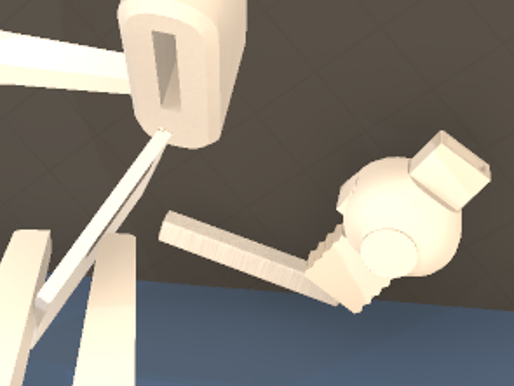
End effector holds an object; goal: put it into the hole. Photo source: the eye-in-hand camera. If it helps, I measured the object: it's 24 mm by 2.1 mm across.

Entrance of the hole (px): (167, 74)
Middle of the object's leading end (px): (150, 162)
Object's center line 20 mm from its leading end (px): (80, 259)
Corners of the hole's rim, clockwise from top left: (151, 30), (175, 34), (182, 112), (161, 108)
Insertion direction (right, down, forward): [0.28, -0.83, 0.48]
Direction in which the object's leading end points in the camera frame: [0.54, -0.66, 0.52]
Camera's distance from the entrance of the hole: 16.5 cm
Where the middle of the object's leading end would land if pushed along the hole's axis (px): (171, 95)
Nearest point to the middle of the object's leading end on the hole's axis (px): (146, 143)
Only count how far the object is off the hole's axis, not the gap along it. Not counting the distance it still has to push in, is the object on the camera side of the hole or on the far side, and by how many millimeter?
On the far side, 6.9 mm.
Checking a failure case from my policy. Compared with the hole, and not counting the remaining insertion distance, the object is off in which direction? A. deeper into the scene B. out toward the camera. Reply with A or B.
A
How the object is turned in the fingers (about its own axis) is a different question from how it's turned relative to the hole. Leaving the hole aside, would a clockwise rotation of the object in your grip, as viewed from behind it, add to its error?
Yes
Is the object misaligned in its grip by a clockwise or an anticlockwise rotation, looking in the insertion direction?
Clockwise
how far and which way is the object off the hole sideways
1.6 mm right
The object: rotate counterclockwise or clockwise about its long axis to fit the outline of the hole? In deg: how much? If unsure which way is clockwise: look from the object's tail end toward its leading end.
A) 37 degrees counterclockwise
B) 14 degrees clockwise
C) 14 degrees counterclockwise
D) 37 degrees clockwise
C
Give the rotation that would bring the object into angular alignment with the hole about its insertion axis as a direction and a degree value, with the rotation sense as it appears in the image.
anticlockwise 14 deg
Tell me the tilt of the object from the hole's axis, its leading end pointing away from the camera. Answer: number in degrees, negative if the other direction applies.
+6
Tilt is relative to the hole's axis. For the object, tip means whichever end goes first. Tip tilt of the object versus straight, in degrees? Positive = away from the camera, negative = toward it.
+6°
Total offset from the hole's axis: 7.1 mm
